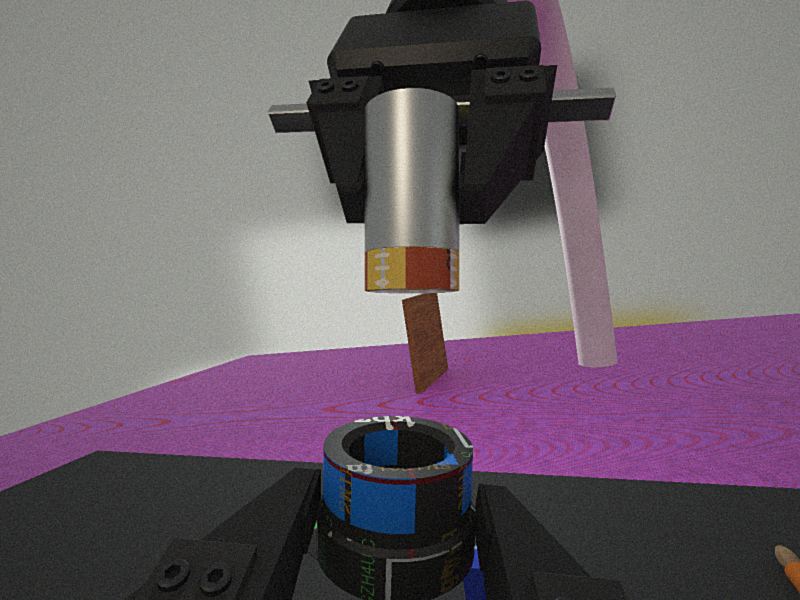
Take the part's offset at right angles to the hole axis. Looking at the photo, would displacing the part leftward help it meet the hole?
Yes

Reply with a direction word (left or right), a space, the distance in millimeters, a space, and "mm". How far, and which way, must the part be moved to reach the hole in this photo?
left 2.6 mm

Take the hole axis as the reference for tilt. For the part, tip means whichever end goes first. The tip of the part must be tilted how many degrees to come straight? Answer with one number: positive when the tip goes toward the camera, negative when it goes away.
-5°

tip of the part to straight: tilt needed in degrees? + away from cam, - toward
+5°

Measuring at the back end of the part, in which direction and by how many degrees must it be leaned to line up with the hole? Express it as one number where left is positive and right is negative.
-2°
